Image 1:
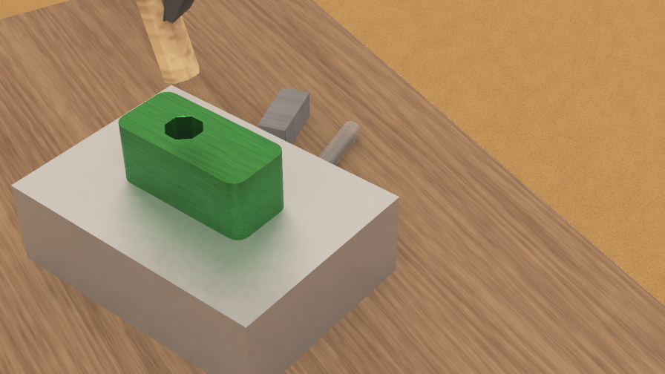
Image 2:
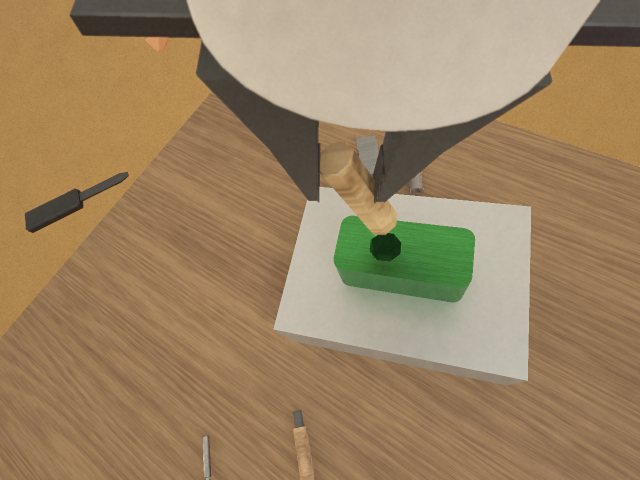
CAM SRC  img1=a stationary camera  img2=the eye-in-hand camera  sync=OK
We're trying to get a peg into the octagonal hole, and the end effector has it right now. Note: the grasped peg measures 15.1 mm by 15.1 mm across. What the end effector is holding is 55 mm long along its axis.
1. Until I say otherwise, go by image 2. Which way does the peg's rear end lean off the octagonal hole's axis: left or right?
Left
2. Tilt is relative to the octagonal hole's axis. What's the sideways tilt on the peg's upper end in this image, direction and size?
Left, 16.6°
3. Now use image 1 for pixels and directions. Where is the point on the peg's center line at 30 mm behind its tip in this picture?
[160, 11]
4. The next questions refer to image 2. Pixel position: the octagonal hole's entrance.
[385, 246]
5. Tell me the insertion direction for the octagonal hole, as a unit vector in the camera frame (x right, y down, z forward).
[0.19, 0.40, 0.90]
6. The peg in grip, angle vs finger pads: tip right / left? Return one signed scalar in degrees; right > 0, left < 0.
28.5
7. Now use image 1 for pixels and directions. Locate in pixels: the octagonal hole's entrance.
[183, 127]
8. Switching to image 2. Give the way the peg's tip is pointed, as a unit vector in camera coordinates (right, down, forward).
[0.46, 0.39, 0.80]
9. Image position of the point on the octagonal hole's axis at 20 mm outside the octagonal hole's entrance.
[383, 230]
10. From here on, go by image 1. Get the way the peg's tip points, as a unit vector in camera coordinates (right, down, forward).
[0.24, 0.84, 0.49]
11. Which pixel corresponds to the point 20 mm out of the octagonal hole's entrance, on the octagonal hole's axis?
[179, 89]
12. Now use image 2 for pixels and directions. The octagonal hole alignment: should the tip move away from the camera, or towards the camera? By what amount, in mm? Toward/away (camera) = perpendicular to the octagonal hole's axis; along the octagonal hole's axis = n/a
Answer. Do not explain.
Towards, 3 mm
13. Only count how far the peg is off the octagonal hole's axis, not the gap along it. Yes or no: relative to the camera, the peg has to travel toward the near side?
Yes
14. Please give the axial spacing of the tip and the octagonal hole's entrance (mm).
25 mm
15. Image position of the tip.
[382, 220]
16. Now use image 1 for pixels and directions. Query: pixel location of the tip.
[182, 76]
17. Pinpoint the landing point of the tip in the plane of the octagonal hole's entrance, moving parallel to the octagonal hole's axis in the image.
[187, 122]
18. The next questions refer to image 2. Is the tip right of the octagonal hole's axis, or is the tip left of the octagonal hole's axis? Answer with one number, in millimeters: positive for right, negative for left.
0
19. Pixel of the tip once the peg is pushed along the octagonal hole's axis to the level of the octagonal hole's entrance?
[384, 240]
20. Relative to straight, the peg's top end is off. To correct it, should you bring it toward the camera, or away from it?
toward
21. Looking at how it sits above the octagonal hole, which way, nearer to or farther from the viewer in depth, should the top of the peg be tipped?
Toward the viewer
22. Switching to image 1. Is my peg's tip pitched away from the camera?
No.
